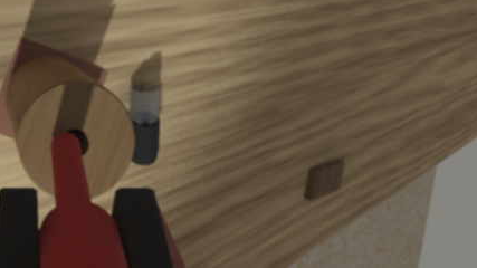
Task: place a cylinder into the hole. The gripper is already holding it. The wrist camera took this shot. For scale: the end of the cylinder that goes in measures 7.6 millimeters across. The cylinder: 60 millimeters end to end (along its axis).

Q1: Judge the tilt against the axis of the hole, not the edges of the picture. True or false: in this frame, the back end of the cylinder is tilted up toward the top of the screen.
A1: False
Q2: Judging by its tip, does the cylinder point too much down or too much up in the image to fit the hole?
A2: up
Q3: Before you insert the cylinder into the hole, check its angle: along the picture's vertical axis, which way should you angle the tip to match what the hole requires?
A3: Down
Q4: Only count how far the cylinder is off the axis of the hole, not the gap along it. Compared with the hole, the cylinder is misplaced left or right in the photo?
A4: Left
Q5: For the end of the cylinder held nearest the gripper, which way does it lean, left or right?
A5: left
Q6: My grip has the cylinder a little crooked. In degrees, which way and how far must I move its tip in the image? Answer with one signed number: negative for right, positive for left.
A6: 7°
